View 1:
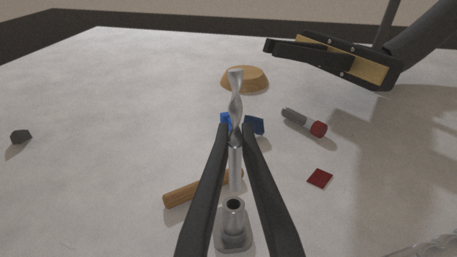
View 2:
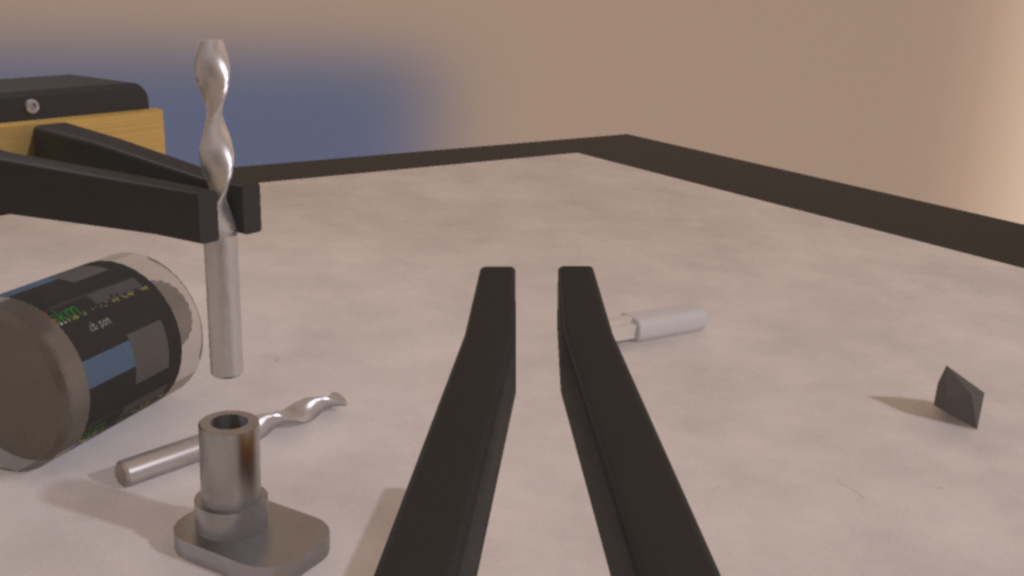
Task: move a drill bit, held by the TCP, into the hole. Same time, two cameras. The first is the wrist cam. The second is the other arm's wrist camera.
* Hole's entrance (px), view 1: (233, 204)
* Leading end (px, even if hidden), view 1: (234, 188)
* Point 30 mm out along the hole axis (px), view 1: (233, 174)
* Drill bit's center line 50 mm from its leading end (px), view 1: (235, 132)
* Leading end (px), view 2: (227, 374)
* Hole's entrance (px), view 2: (229, 421)
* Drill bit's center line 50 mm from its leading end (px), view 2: (218, 201)
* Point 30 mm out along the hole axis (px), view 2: (226, 323)
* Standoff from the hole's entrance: 15.2 mm
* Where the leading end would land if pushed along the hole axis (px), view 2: (228, 424)
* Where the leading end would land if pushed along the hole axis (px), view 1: (234, 202)
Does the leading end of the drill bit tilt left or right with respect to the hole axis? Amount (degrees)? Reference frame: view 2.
Right, 1°
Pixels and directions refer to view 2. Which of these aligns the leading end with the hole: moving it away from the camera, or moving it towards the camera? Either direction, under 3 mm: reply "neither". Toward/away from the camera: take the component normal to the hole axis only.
neither
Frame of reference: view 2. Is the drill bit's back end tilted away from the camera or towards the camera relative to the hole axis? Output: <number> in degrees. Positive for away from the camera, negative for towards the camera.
1
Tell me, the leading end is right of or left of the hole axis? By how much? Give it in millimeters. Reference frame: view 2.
Left, 0.1 mm
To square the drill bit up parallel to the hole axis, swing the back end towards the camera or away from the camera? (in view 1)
Away
